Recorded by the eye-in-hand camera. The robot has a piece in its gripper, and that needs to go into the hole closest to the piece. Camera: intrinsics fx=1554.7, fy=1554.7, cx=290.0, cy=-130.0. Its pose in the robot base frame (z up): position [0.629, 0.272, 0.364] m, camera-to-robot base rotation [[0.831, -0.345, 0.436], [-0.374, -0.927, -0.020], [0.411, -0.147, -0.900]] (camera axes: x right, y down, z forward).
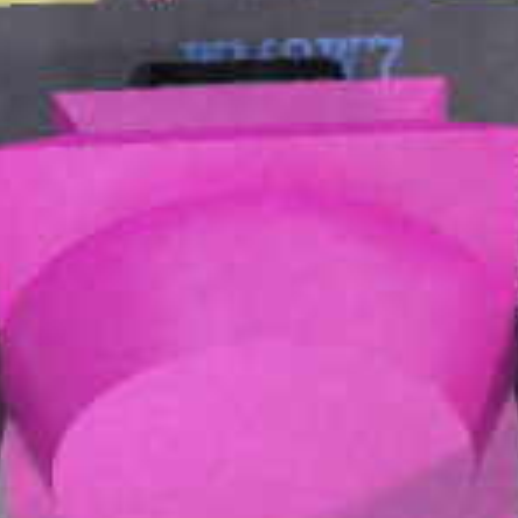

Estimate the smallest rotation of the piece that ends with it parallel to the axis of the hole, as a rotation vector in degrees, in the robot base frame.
[-14, 0, -8]
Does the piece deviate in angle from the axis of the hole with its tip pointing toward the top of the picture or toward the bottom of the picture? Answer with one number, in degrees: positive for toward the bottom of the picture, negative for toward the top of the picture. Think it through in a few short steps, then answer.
Tip at [251, 123]
50 mm back along its center line: [258, 321]
If it were straight, that would be at [214, 215]
The difference has a component of 110.6 px toward the bottom of the picture
At about 8.68 px/mm, that's 110.6 / 8.68 = 12.7 mm
Its tail end leans asin(12.7 / 50) = 15° that way, so its tip points toward the top of the picture
=> -15
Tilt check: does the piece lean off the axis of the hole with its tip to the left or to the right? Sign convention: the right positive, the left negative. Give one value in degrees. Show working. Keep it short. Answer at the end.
Tip at [251, 123]
50 mm back along its center line: [258, 321]
If it were straight, that would be at [214, 215]
The difference has a component of 42.6 px to the right
At about 8.76 px/mm, that's 42.6 / 8.76 = 4.9 mm
Its tail end leans asin(4.9 / 50) = 6° that way, so its tip points to the left
=> -6
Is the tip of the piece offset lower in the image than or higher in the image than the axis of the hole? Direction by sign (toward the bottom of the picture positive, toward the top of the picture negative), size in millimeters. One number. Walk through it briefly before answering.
Tip at [251, 123], hole at [236, 110]
Gap along the axis ≈ 4.0 mm
Pushed straight in, it lands at [253, 117]
Its miss has a component of 7.1 px toward the bottom of the picture
Scale that way ≈ 6.71 px/mm
Offset = 7.1 / 6.71 = 1.1 mm
=> 1.1
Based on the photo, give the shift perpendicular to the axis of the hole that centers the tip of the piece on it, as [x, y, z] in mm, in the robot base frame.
[-1.6, 1.9, -0.9]
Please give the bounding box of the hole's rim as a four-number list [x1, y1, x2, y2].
[127, 56, 346, 164]
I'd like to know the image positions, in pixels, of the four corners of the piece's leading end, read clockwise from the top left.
[151, 86], [347, 78], [348, 159], [156, 168]
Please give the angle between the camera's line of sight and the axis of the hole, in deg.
13
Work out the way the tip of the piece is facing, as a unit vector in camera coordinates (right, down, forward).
[-0.04, -0.30, 0.95]
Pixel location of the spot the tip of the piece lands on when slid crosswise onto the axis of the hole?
[234, 116]
